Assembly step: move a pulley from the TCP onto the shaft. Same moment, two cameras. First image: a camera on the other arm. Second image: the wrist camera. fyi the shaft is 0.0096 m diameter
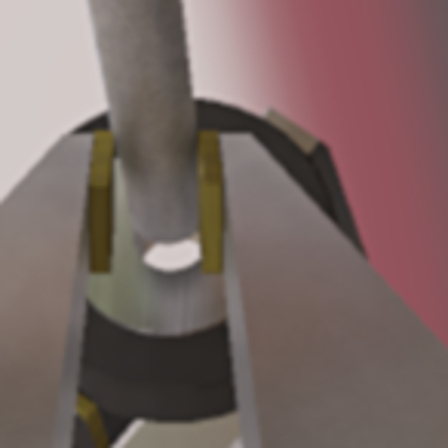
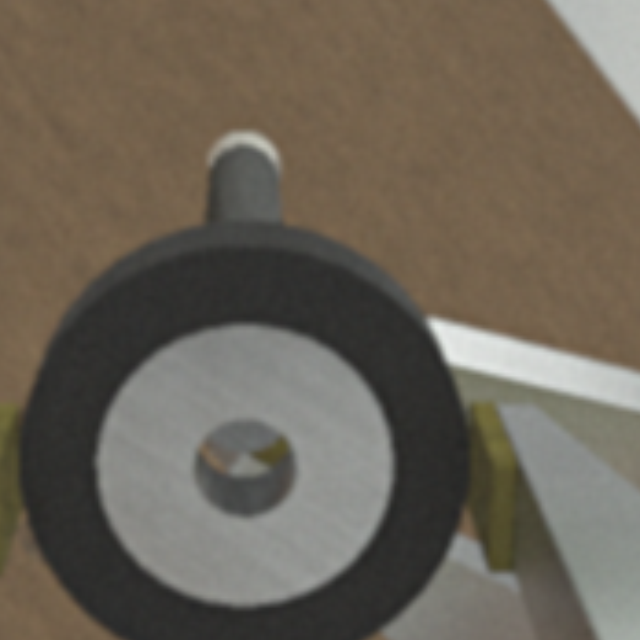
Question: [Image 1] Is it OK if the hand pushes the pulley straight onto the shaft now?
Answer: Yes. It's lined up and straight, so push it straight on.
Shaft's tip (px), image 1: (167, 210)
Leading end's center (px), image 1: (171, 234)
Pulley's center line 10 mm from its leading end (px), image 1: (176, 266)
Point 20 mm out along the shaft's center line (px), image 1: (178, 275)
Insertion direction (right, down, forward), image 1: [-0.08, -0.50, -0.86]
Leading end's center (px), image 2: (244, 429)
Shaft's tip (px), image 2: (244, 409)
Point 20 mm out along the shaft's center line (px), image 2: (244, 474)
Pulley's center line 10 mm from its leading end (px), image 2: (245, 463)
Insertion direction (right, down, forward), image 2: [-0.02, -0.33, 0.94]
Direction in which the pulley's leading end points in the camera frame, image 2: [-0.03, -0.33, 0.94]
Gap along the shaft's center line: 7.1 mm
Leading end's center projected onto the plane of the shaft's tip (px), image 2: (244, 408)
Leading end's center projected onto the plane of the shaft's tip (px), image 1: (167, 210)
